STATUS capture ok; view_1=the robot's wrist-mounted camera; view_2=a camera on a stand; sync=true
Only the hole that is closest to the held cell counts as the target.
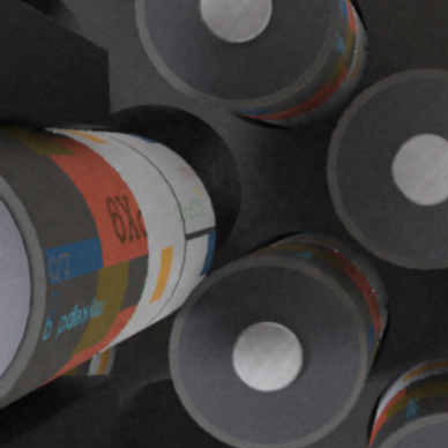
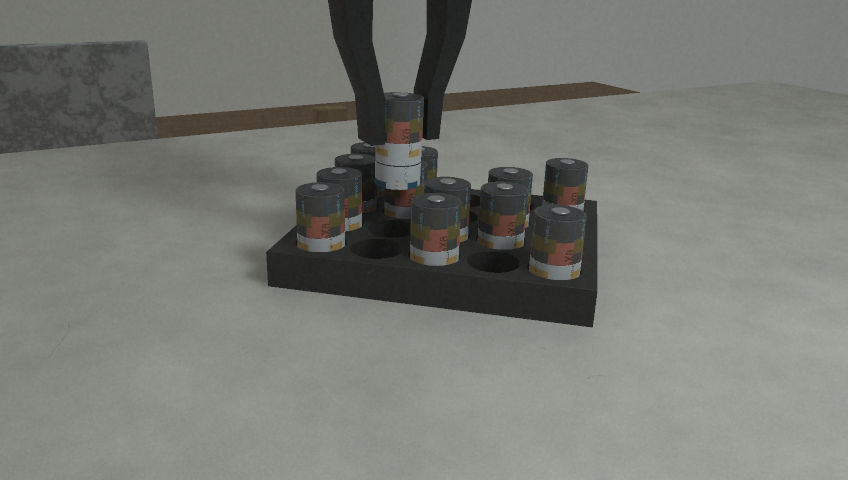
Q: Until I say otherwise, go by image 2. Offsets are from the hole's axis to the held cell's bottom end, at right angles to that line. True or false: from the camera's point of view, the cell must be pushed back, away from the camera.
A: False

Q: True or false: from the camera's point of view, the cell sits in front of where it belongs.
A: False

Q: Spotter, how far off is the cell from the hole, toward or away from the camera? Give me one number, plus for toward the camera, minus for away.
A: -5.2 mm

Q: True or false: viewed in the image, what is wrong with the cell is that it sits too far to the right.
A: True

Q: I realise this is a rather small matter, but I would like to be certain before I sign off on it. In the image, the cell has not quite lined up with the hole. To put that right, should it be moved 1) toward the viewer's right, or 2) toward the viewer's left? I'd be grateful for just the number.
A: 2
